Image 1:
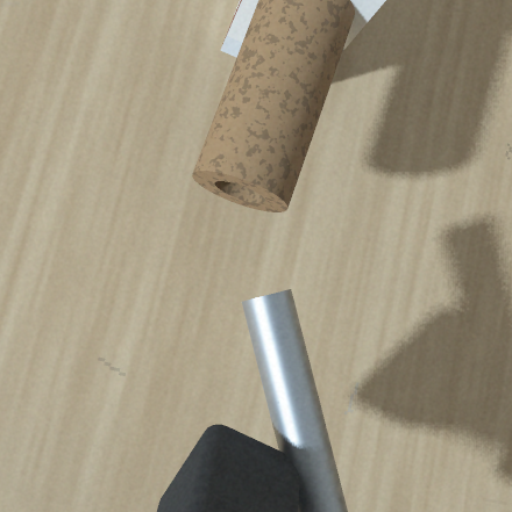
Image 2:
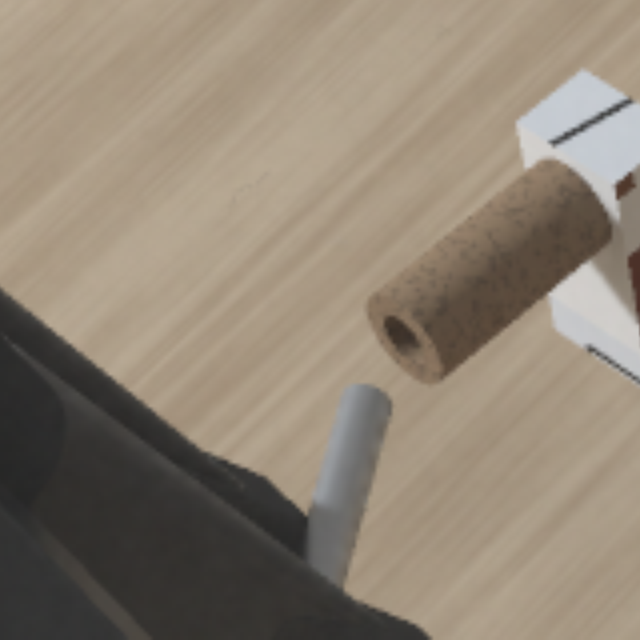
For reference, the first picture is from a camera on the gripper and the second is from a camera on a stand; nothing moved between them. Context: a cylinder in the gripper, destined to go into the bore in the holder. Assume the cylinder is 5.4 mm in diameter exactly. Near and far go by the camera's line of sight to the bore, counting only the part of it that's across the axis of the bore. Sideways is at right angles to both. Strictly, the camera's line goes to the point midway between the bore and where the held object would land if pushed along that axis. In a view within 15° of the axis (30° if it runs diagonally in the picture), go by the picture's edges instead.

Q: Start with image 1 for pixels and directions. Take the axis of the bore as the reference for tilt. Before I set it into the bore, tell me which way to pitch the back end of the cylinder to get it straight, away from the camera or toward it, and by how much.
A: Toward the camera by 6.1°
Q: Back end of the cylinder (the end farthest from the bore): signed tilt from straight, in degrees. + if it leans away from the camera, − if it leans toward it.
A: 6.1°
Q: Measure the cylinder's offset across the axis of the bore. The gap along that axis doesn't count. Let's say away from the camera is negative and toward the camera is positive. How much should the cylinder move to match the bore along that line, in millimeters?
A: -2.7 mm
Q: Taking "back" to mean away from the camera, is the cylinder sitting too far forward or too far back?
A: too far forward
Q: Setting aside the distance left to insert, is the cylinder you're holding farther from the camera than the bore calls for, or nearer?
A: Nearer
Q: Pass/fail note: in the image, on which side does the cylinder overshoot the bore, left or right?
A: Right
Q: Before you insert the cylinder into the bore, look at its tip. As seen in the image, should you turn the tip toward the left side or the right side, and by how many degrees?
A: The right side, 33.4 degrees
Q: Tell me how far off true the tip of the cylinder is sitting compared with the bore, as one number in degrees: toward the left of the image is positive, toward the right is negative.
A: 33.4°
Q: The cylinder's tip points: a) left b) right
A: a
